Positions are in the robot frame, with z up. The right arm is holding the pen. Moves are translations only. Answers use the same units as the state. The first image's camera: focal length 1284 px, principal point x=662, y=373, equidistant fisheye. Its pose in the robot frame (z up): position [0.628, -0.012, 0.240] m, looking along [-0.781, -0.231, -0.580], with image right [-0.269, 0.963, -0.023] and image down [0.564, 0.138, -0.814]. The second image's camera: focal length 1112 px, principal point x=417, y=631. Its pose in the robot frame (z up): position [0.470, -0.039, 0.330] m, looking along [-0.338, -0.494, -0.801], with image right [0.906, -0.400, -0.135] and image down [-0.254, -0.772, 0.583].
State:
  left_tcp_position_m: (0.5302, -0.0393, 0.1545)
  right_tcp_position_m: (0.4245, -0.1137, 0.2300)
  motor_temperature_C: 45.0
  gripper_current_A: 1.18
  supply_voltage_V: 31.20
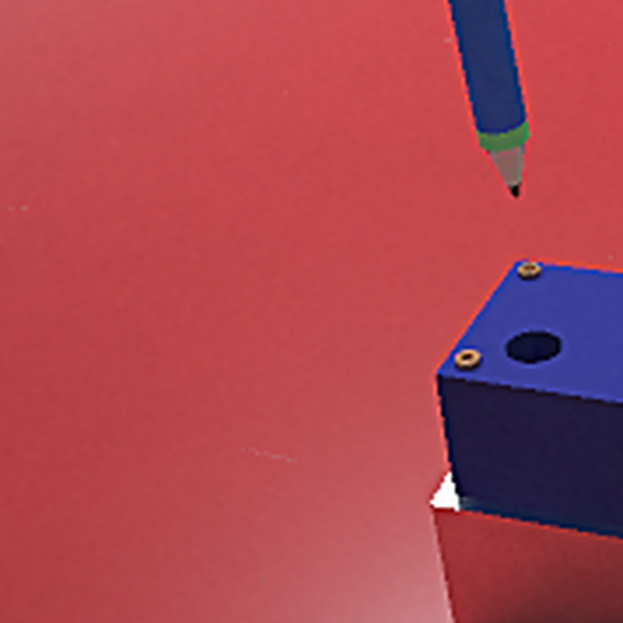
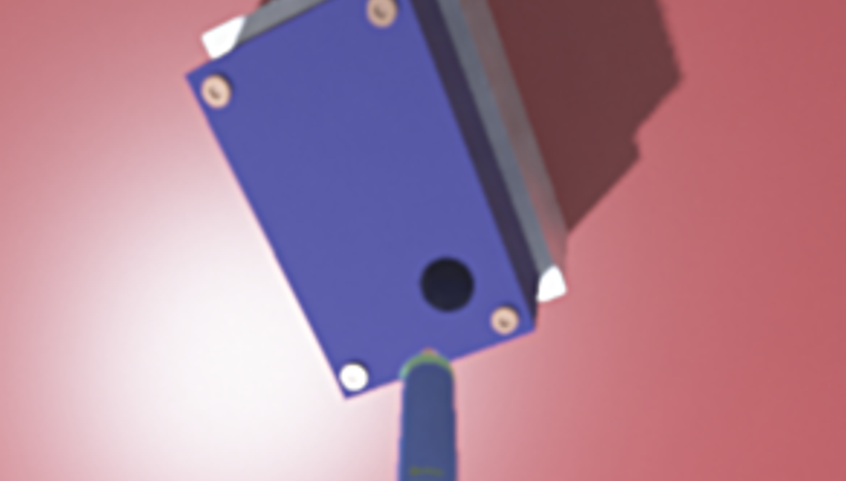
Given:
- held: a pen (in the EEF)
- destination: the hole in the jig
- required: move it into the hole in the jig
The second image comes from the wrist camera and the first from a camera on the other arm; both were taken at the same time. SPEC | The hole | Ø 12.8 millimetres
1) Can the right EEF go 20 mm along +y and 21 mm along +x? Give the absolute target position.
(0.4455, -0.0937, 0.2300)

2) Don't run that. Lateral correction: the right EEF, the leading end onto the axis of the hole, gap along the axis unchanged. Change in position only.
(-0.0004, 0.0005, 0.0000)

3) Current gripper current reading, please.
1.18 A
